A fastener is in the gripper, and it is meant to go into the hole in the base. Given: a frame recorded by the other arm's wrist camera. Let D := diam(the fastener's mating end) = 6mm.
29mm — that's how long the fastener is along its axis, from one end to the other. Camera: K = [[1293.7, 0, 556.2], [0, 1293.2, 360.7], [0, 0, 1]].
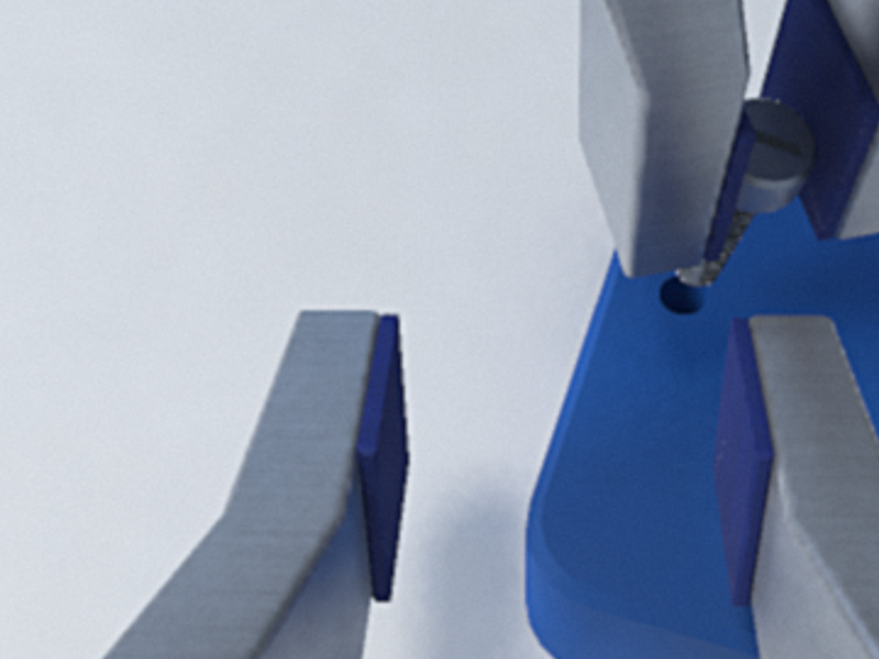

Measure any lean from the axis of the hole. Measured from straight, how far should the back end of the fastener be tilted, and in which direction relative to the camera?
6°, away from the camera
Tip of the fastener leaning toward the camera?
No
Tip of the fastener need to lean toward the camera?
Yes
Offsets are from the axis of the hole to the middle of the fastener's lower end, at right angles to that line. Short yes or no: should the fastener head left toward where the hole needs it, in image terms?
Yes
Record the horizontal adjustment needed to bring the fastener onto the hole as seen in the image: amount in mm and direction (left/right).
1.0 mm left
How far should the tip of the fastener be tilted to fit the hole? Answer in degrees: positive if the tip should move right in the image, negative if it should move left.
+9°
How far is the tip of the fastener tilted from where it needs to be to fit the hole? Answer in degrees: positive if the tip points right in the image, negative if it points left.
-9°
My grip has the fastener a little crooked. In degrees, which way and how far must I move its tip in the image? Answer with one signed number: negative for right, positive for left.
-9°
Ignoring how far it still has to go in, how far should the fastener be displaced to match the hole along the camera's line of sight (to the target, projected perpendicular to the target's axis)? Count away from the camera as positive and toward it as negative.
+2.2 mm
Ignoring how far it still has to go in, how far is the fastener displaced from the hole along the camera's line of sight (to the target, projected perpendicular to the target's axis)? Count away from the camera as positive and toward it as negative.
-2.2 mm
